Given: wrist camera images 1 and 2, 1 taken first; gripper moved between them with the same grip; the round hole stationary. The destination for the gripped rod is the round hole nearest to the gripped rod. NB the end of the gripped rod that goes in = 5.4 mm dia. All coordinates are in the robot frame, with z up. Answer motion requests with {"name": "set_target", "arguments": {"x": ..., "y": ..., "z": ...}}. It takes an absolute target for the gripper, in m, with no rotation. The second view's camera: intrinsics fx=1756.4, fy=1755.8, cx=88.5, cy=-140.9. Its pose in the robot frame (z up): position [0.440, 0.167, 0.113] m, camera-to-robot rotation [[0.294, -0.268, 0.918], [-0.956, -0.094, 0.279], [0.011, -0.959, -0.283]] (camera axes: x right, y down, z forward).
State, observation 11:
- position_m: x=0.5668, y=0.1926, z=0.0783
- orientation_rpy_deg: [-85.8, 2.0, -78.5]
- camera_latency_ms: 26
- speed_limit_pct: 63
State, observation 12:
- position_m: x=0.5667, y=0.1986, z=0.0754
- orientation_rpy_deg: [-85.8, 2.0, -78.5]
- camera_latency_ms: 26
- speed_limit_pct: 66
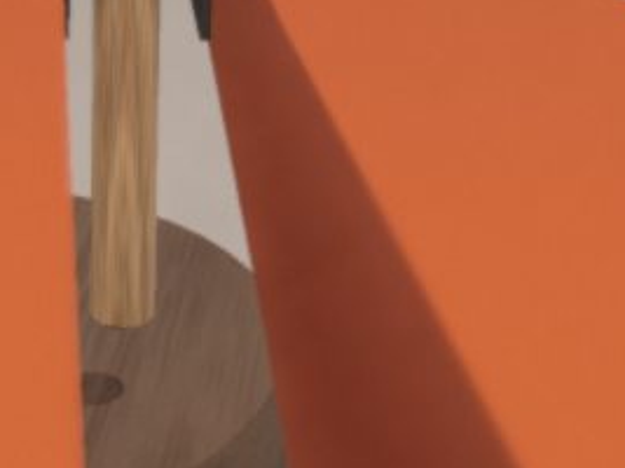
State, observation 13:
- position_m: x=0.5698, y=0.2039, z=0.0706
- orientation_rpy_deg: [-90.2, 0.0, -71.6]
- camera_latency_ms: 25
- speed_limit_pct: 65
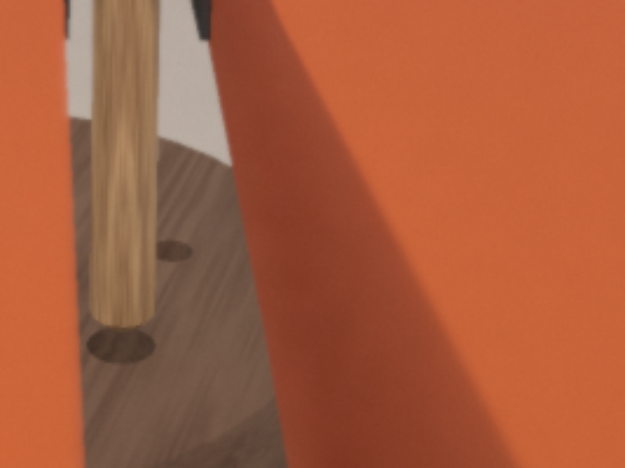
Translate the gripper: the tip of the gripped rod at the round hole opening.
{"name": "set_target", "arguments": {"x": 0.5698, "y": 0.2040, "z": 0.0682}}
